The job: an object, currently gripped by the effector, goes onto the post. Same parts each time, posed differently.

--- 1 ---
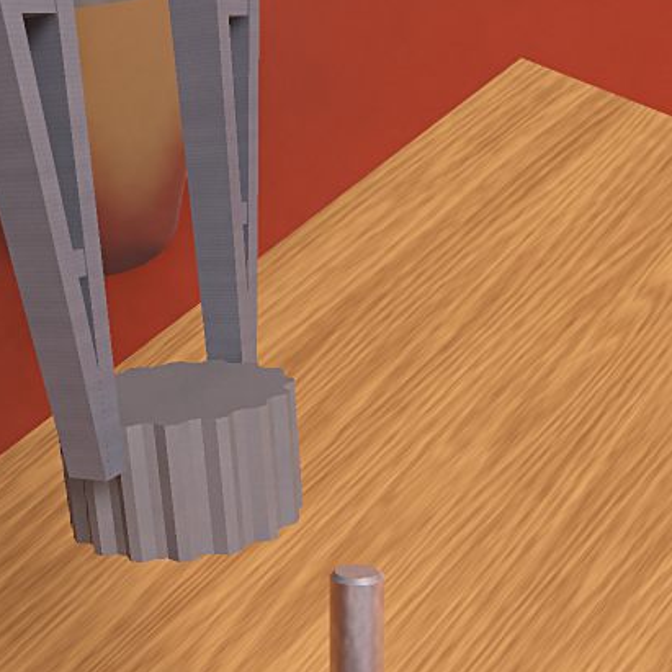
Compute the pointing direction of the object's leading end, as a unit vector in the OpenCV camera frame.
[0.09, 0.94, 0.32]

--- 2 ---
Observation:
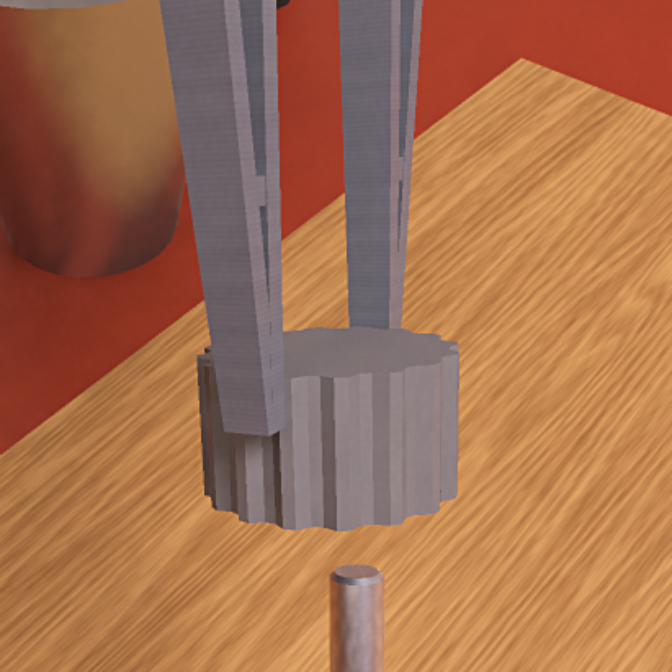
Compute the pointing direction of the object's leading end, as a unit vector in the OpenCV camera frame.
[0.06, 0.96, 0.28]

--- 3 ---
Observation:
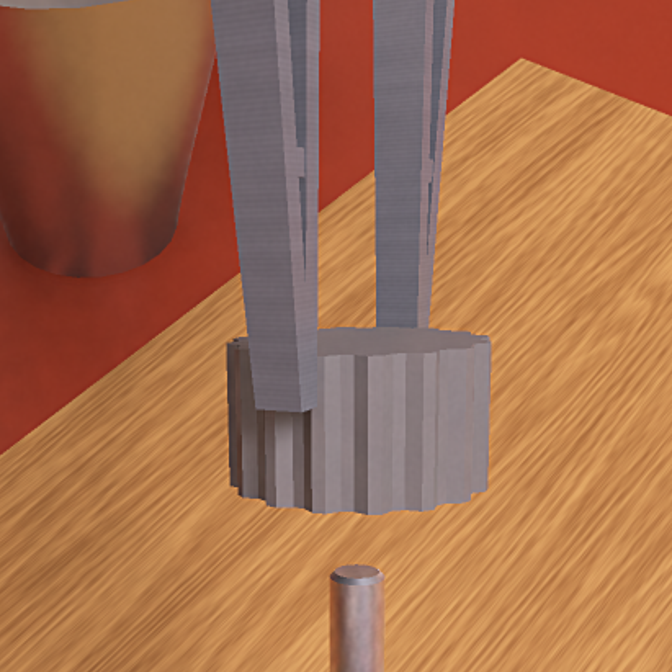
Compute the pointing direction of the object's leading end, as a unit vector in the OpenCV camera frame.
[0.03, 0.98, 0.21]
